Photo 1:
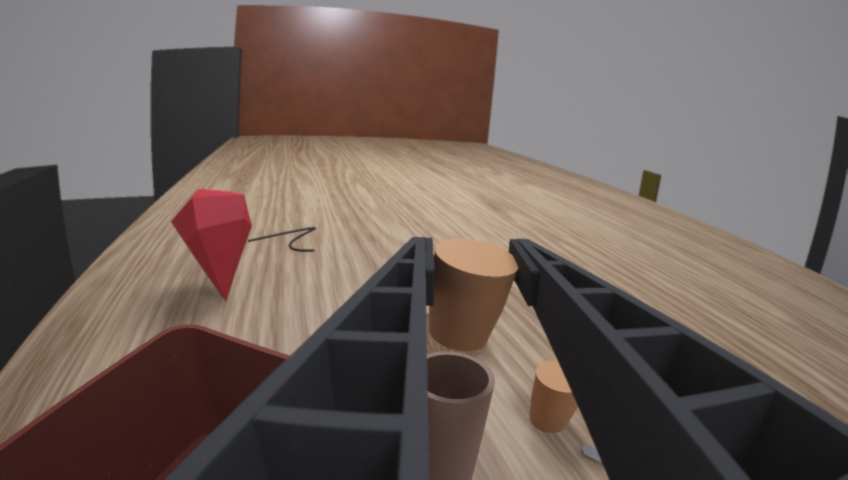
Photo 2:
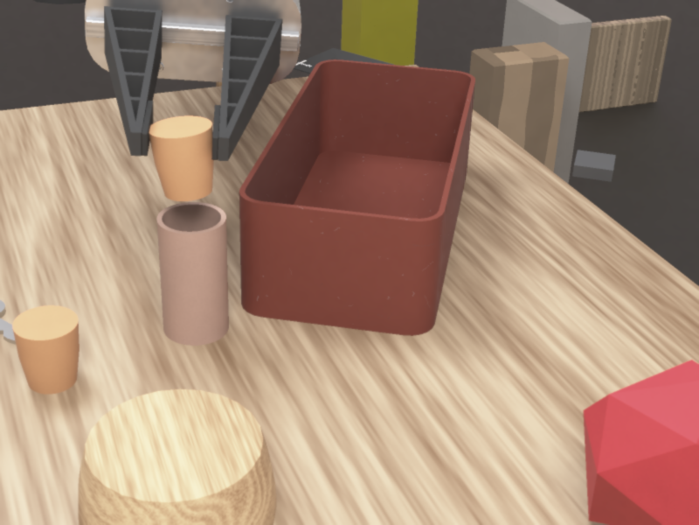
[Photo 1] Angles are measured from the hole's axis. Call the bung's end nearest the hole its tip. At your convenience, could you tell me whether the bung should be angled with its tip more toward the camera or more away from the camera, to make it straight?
Toward

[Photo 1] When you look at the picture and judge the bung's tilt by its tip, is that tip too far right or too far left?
The tip is too far left.

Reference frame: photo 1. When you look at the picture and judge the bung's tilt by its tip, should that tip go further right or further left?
The tip should go further right.

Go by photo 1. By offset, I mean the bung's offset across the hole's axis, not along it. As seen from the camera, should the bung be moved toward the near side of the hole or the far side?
near
